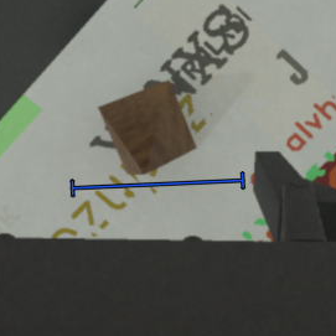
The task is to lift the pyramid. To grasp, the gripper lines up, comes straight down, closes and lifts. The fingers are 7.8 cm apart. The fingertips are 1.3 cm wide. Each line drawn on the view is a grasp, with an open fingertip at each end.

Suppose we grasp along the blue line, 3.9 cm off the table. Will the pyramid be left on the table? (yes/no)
yes
